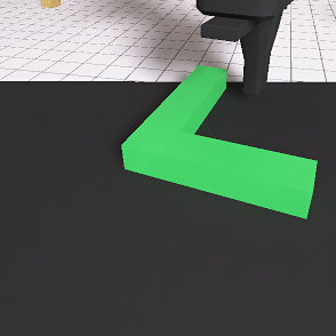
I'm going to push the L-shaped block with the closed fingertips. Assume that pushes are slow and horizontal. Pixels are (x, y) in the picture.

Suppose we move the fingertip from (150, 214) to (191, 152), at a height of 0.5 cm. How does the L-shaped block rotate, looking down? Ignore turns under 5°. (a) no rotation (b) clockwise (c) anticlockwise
a

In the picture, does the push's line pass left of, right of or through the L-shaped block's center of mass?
Through it

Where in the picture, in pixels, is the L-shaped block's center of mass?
(200, 130)

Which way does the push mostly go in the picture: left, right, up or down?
up
